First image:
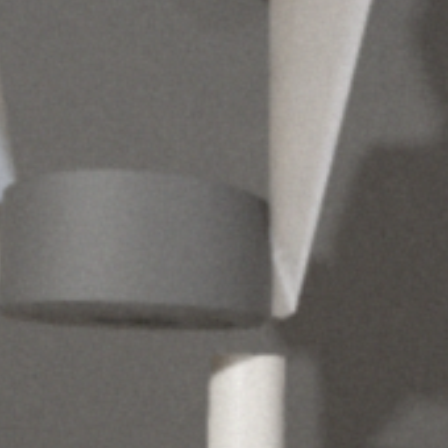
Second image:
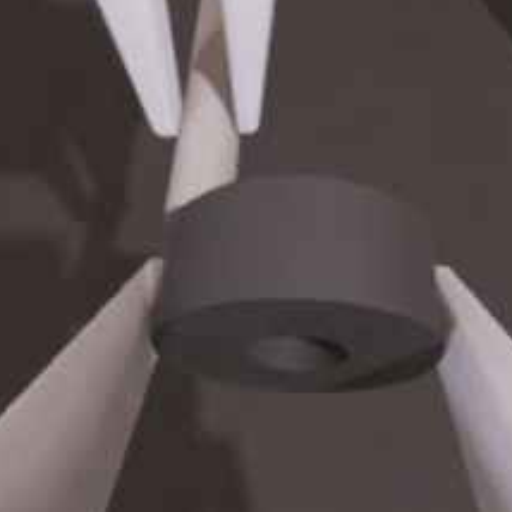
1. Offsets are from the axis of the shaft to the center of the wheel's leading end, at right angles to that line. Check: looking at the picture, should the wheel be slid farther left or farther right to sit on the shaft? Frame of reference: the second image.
Farther left
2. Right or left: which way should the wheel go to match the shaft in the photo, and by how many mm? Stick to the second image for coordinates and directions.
Left, 14 mm
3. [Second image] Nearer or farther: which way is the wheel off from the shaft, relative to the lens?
Nearer
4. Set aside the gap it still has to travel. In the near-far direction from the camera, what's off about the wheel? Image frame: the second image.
It's too near the camera.
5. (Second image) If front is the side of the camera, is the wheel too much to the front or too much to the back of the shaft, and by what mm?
Too much to the front, 5 mm.
